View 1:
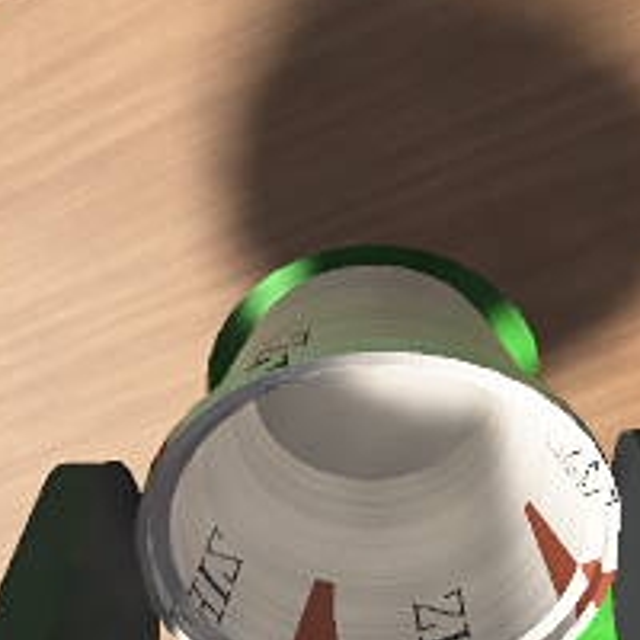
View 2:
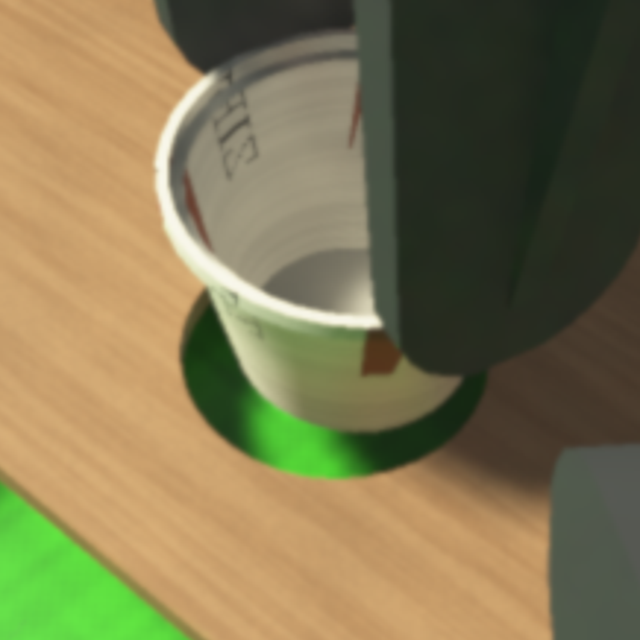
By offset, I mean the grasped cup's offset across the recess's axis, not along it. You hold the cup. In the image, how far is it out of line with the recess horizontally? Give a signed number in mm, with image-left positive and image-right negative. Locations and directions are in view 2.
-2.0 mm
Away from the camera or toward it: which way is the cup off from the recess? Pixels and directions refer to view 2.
away
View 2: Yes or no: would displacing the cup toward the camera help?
Yes
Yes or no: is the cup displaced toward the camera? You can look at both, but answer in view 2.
No
